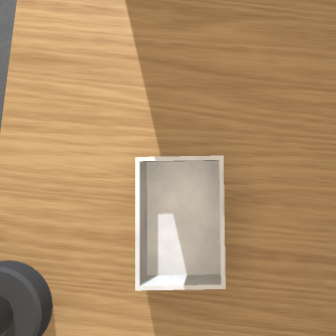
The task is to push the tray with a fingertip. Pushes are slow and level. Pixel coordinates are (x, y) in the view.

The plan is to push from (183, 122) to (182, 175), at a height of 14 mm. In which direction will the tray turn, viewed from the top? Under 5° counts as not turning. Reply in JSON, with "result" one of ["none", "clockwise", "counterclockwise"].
{"result": "none"}
